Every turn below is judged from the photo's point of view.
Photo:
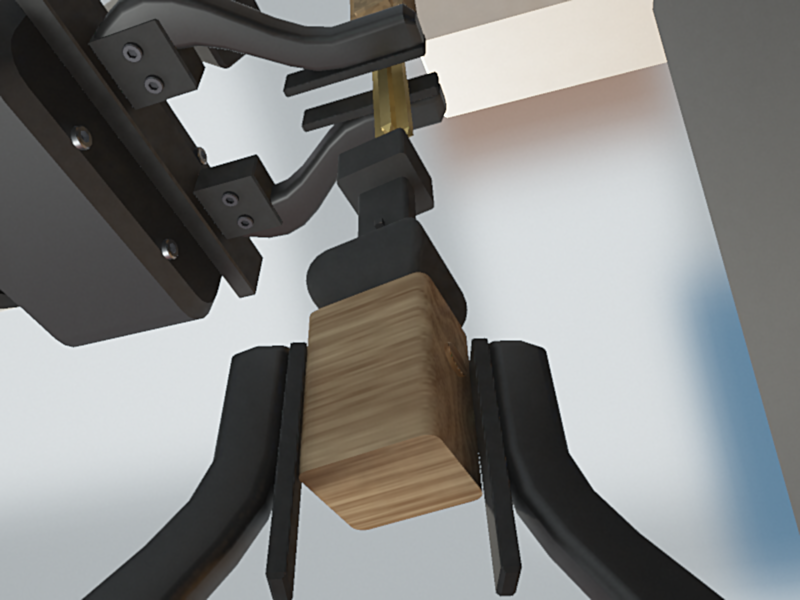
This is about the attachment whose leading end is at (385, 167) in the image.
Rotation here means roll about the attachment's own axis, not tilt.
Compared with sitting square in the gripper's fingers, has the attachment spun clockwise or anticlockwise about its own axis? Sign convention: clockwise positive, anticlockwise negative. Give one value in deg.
-26
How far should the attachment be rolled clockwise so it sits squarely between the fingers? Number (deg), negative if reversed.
26
